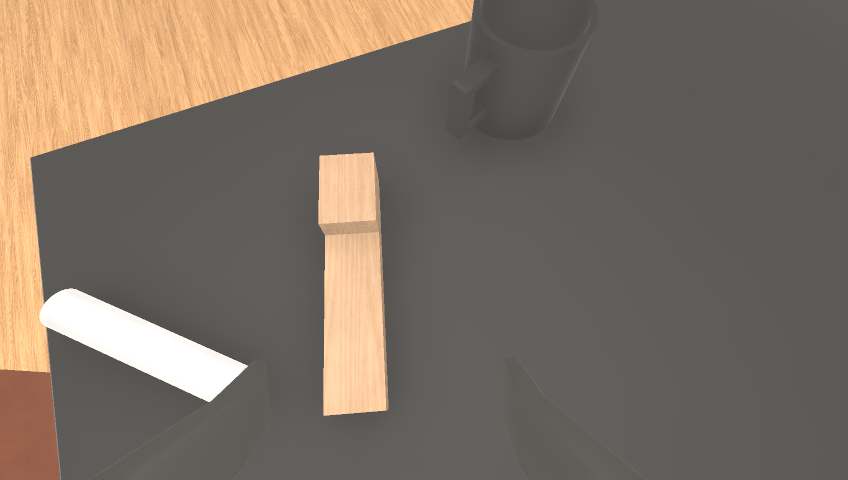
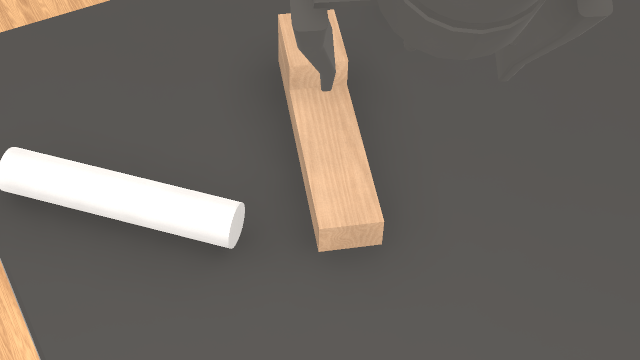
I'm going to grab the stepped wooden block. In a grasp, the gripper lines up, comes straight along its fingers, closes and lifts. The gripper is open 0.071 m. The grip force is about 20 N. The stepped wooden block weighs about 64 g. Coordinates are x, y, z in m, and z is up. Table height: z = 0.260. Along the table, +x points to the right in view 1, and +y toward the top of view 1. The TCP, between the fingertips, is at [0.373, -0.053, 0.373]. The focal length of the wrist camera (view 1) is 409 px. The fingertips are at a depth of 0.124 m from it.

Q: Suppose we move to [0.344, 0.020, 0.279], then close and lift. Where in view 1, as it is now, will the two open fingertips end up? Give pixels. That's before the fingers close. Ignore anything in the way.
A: [290, 259] and [412, 258]

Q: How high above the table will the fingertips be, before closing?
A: 0.019 m

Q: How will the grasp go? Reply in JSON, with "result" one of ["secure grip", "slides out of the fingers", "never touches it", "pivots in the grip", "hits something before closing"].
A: {"result": "secure grip"}

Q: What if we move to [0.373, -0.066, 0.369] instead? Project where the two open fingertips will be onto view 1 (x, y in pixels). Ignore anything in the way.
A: [268, 436] and [503, 432]

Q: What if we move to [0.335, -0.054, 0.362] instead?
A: [162, 393] and [380, 390]
